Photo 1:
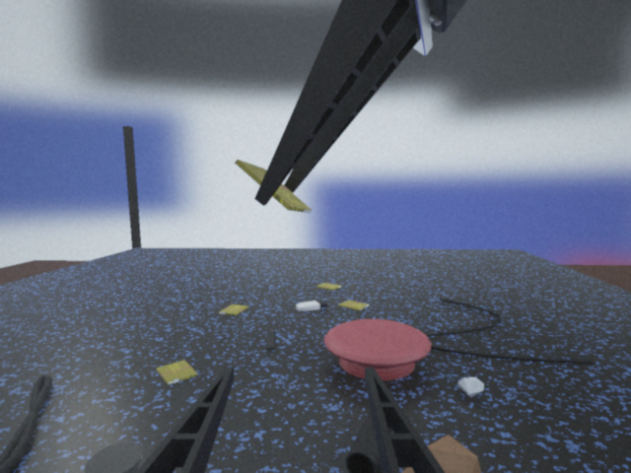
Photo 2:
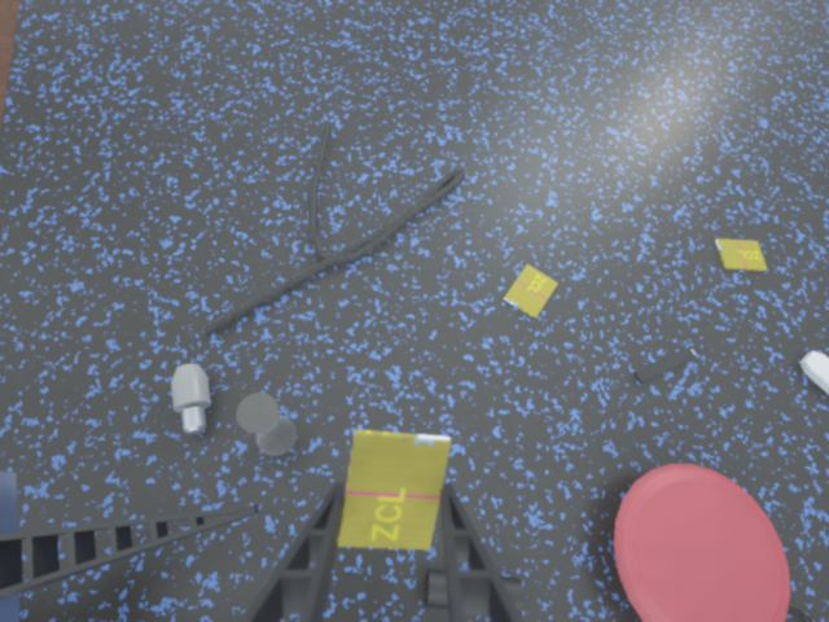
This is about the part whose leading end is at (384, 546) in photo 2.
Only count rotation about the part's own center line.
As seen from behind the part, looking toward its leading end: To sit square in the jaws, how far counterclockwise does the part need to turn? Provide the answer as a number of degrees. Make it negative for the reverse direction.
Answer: -8
